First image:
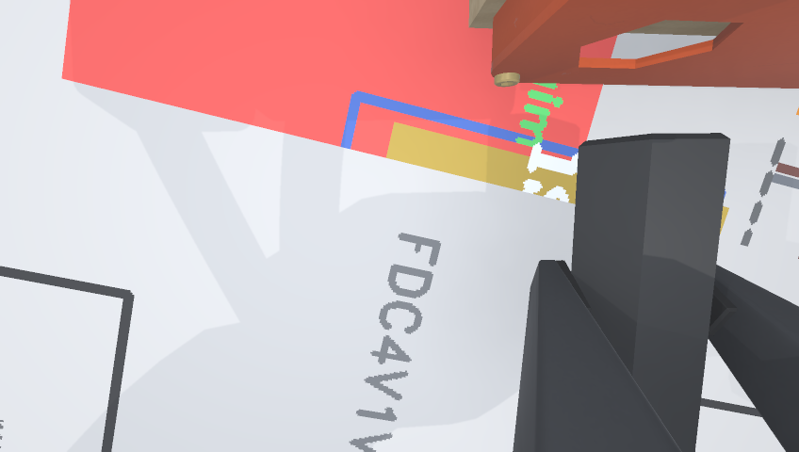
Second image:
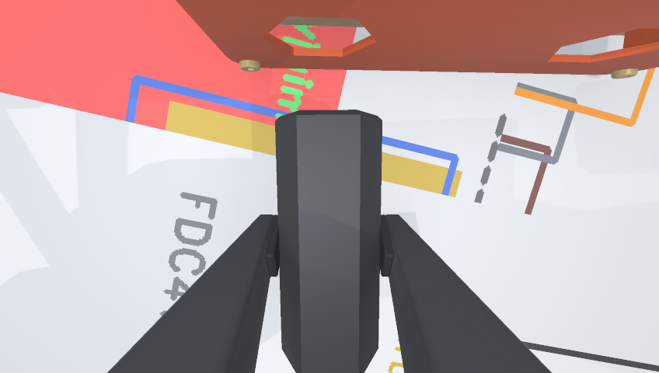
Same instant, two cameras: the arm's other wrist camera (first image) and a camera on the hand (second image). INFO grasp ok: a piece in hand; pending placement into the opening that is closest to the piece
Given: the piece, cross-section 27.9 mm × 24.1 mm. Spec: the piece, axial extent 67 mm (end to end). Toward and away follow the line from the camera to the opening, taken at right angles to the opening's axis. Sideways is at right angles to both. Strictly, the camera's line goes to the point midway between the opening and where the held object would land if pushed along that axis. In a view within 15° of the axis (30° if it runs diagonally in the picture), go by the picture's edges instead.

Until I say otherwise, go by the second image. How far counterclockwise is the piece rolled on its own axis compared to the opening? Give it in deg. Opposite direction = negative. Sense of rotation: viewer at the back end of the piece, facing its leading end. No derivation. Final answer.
+4
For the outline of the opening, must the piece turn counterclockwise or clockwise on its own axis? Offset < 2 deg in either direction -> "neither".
clockwise
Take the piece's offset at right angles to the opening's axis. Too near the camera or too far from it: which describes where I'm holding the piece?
Too far from it.
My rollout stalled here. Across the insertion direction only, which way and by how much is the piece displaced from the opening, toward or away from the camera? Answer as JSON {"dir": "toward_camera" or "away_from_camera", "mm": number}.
{"dir": "away_from_camera", "mm": 1.3}
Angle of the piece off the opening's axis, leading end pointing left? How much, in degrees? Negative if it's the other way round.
0
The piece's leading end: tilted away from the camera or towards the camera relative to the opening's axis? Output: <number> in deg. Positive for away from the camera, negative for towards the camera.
+1
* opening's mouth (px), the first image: (647, 48)
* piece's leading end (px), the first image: (644, 140)
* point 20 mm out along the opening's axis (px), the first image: (637, 149)
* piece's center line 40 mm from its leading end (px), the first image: (629, 319)
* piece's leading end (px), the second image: (328, 115)
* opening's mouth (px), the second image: (320, 40)
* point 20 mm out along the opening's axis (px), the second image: (320, 123)
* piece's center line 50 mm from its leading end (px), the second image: (329, 298)
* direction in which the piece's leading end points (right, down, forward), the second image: [-0.01, -0.99, -0.13]
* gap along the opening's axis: 18.0 mm
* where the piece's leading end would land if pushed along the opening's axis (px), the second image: (328, 42)
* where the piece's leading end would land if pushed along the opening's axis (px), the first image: (652, 51)
